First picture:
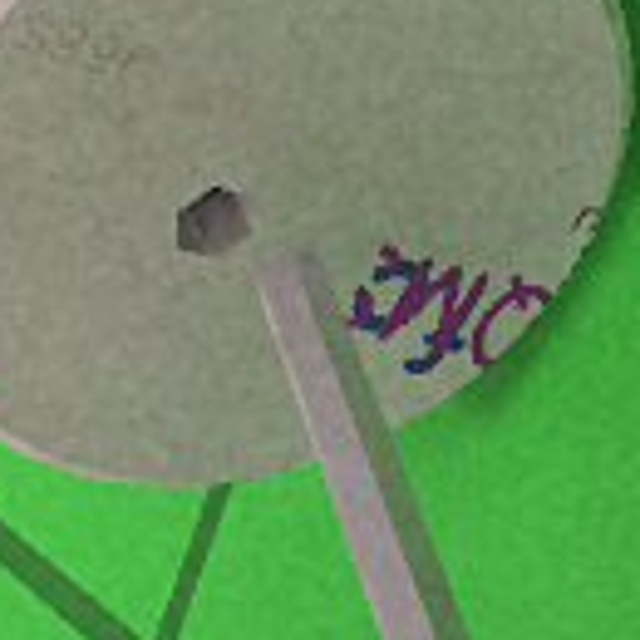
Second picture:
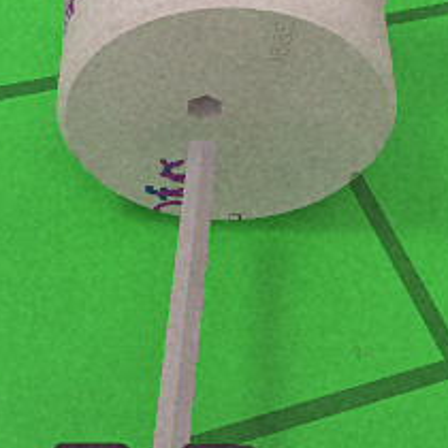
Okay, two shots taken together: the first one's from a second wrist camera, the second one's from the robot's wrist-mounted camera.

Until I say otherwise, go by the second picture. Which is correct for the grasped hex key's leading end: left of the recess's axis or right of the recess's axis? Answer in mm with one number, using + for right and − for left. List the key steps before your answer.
Tip at (203, 147), recess at (204, 108)
Gap along the axis ≈ 3.1 mm
Pushed straight in, it lands at (203, 125)
Its miss has a component of 1.6 px left
Scale that way ≈ 9.13 px/mm
Offset = 1.6 / 9.13 = 0.2 mm
=> -0.2
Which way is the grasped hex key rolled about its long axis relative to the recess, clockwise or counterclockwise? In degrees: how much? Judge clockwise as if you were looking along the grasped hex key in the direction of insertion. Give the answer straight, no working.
Counterclockwise, 4°
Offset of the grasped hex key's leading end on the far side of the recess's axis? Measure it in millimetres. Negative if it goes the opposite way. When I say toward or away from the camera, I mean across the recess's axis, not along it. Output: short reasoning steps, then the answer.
The second picture: tip at (203, 147), recess at (204, 108)
The first picture: tip at (287, 271), recess at (216, 223)
Let g be the gap along the axis, d the offset away from the second picture's camera, and s the offset to the right in the second picture
s ≈ -0.2 mm
In the second picture it looks 4.2 mm out along the axis: 0.75 g + 0.66 d = 4.2
In the first picture it looks 1.9 mm across the axis (right is positive): 0.71 d + 0.71 s = 1.9
Solving: g = 3.1 mm, d = 2.9 mm
=> 2.9
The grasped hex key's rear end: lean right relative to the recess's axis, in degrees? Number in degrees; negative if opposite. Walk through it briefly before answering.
Tip at (203, 147)
30 mm back along its center line: (177, 386)
If it were straight, that would be at (203, 398)
The difference has a component of 25.7 px left
At about 10.97 px/mm, that's 25.7 / 10.97 = 2.3 mm
Its rear end leans asin(2.3 / 30) = 4° that way, so its tip points right
=> -4
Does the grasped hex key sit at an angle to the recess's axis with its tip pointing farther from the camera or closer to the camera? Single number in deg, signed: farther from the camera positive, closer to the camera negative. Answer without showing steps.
4
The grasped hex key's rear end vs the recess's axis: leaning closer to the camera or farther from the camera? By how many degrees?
Closer, 4°
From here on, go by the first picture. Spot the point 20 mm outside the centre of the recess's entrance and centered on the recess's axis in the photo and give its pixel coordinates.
(358, 485)
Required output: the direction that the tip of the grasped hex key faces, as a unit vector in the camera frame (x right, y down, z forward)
[-0.36, -0.56, 0.75]
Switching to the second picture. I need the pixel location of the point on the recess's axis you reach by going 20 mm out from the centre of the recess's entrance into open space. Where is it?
(205, 261)
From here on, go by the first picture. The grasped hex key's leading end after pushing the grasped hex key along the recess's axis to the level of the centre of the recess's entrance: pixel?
(267, 234)
